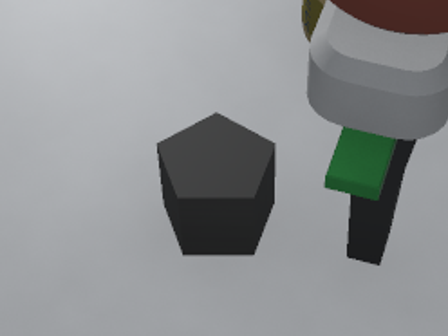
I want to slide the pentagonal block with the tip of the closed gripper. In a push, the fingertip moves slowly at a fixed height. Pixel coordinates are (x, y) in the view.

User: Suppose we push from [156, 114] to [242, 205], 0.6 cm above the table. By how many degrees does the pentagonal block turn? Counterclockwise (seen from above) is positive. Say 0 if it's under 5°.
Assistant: -44
